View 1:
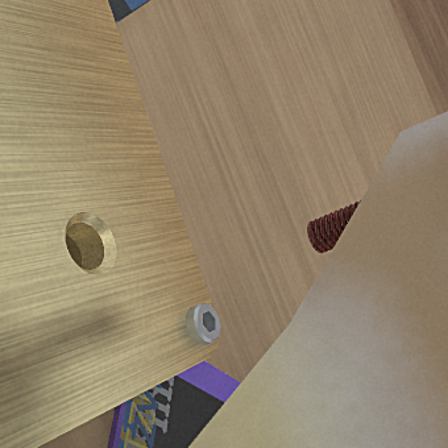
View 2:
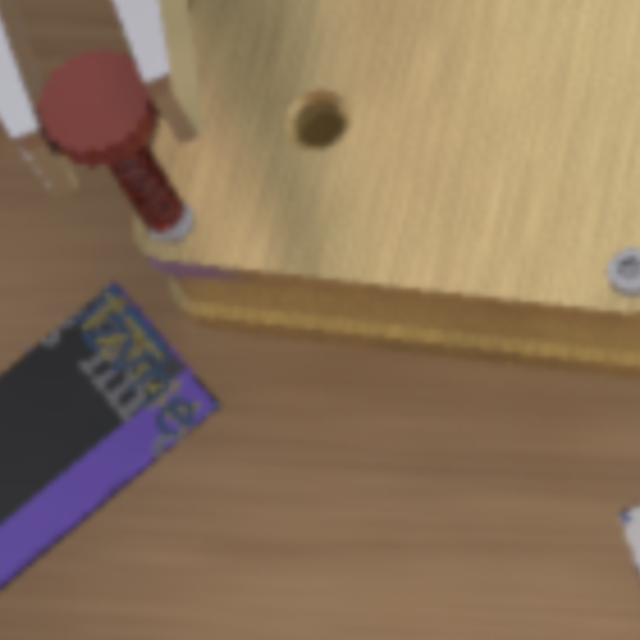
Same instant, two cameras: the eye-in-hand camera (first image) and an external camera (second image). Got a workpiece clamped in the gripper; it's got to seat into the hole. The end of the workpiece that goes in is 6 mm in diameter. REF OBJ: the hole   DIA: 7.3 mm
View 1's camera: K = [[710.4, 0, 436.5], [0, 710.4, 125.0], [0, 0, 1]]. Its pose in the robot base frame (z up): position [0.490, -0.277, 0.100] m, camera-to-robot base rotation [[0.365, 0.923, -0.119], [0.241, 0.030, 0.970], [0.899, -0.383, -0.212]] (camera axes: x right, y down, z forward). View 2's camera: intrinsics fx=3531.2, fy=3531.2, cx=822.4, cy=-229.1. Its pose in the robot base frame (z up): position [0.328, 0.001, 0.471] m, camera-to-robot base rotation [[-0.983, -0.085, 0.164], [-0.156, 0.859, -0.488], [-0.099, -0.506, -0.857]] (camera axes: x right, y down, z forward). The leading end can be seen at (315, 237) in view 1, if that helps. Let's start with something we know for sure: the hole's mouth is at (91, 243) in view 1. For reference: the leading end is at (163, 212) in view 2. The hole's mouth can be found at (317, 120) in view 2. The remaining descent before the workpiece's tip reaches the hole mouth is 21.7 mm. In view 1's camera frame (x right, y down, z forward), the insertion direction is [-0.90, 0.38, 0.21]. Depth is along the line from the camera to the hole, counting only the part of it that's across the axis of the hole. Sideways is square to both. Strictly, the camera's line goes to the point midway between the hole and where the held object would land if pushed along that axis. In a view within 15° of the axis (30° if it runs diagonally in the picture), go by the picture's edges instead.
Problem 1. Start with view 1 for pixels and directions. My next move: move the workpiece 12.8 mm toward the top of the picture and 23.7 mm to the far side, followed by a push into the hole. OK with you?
Not yet. That move goes the wrong way. Shift the workpiece 12.8 mm toward the top of the picture and 23.7 mm to the near side. Then guide it straight in.
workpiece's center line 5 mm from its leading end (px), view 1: (341, 227)
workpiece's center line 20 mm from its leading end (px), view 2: (124, 149)
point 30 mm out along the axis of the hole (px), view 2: (267, 26)
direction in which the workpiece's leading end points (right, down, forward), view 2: [0.09, 0.51, 0.85]
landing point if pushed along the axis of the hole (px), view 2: (203, 275)
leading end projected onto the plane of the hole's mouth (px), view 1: (209, 280)
